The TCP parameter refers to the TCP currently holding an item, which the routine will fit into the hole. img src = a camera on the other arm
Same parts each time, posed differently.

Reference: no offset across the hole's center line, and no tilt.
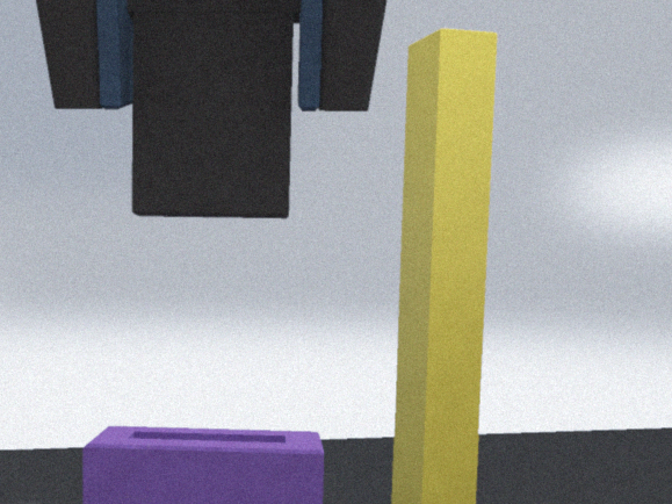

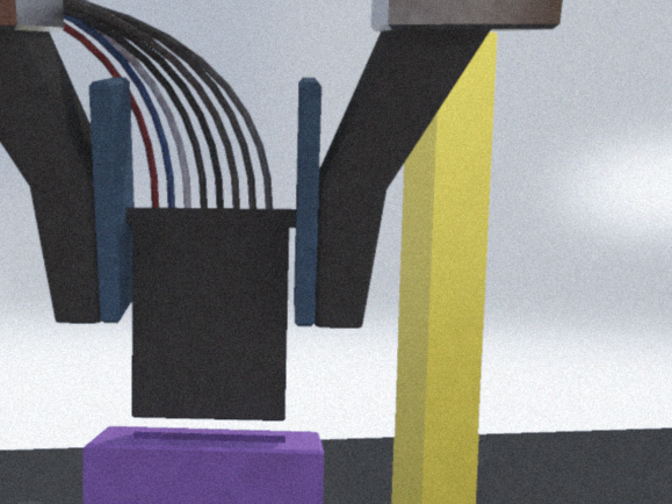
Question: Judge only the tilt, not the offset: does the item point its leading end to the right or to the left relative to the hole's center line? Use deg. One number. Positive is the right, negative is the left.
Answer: 0
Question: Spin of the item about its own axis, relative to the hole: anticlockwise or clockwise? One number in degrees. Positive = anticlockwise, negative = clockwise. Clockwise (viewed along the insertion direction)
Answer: 0
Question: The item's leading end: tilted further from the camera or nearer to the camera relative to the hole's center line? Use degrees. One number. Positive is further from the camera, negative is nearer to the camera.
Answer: 0
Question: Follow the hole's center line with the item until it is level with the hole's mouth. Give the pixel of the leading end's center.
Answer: (209, 436)
